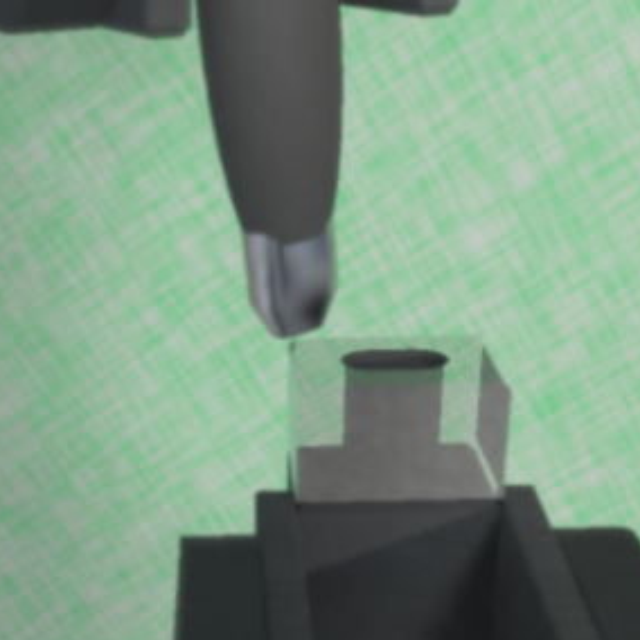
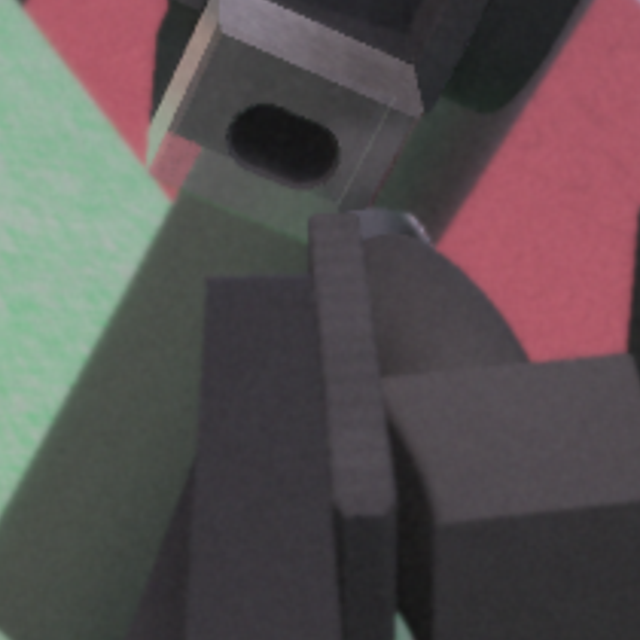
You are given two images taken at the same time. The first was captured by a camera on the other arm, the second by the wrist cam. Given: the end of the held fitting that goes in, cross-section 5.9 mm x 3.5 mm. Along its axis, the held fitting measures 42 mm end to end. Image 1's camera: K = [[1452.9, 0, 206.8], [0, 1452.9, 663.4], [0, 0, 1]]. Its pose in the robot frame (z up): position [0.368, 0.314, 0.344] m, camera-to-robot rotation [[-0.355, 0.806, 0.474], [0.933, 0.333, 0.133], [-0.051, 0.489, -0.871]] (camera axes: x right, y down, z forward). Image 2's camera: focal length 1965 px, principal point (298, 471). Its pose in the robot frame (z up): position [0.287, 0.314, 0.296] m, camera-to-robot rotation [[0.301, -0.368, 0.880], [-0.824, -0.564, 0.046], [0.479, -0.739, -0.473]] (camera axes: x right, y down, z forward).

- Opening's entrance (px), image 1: (394, 359)
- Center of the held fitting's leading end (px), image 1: (297, 328)
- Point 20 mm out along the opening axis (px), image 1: (409, 6)
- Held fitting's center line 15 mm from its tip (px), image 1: (275, 80)
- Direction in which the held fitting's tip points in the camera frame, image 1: [0.12, 0.79, 0.60]
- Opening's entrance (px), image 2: (283, 147)
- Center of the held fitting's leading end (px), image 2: (363, 227)
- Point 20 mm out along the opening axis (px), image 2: (294, 318)
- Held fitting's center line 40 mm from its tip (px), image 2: (570, 599)
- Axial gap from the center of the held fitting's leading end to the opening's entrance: 1.6 mm
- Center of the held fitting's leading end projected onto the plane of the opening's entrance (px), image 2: (362, 214)
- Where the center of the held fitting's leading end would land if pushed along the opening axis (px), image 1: (296, 352)

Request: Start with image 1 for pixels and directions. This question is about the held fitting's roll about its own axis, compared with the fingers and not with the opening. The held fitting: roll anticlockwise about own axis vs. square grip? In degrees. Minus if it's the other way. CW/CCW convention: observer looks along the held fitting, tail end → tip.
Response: 0

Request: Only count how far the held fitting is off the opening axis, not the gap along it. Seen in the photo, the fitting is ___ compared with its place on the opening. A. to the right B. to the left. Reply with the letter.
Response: B

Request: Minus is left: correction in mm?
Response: 6.1 mm

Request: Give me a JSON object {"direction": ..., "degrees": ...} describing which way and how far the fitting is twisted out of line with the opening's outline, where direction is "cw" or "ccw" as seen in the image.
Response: {"direction": "ccw", "degrees": 27}

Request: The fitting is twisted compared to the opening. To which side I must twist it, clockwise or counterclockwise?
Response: Clockwise

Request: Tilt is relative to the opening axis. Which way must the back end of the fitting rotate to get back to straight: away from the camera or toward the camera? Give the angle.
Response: Away from the camera, 8°

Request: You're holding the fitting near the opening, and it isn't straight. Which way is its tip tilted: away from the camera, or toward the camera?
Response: away

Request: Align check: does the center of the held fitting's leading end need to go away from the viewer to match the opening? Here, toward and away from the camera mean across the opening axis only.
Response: No

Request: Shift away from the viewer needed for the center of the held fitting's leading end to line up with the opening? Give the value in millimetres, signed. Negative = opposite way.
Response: -1.4

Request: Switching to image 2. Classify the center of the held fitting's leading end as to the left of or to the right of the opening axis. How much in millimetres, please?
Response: Right, 4.1 mm

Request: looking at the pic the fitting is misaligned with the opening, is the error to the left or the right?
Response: to the right

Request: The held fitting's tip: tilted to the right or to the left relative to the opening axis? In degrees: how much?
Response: Left, 9°

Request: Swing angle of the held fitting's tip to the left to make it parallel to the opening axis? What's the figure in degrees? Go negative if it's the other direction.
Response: -9
